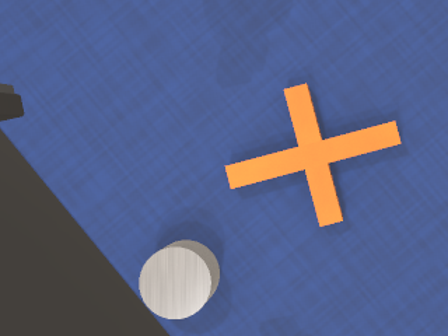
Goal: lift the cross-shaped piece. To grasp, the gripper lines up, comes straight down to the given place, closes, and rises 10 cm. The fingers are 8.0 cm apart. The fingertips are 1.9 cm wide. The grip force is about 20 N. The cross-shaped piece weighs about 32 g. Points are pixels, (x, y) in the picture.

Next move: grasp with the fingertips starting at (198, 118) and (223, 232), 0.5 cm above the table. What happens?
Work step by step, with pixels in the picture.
Way in: clear.
Between the pads: nothing. They close 0.3 cm to the side of it.
Answer: The fingers miss it, and close on air.
